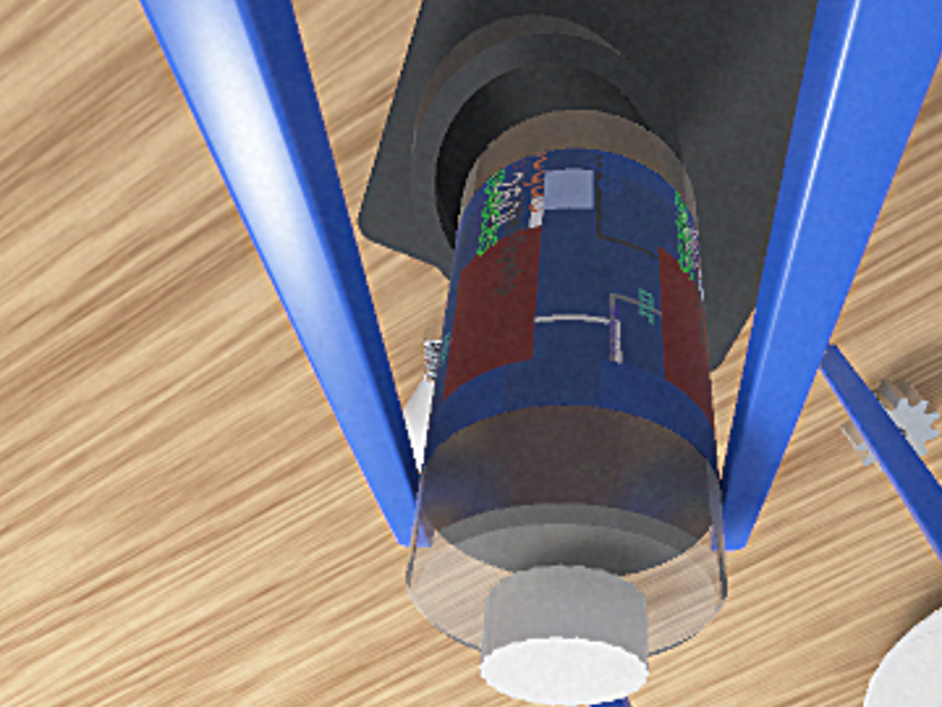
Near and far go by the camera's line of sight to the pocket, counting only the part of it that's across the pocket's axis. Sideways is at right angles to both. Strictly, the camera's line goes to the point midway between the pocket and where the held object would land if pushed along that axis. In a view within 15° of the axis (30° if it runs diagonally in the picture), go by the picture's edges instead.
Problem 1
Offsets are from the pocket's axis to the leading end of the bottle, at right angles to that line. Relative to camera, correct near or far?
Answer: Near
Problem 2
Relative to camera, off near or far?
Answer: Far
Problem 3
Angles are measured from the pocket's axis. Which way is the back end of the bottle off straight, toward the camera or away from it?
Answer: Away from the camera, by 16°.
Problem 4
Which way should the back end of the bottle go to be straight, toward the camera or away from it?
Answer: Toward the camera, by 16°.
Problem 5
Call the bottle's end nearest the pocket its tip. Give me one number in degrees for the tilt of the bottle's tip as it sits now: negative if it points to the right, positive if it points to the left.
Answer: -15°
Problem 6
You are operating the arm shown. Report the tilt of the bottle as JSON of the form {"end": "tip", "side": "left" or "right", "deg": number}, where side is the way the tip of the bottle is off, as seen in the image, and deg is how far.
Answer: {"end": "tip", "side": "right", "deg": 15}
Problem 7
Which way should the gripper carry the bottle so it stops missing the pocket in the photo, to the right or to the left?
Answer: It should carry it to the left.
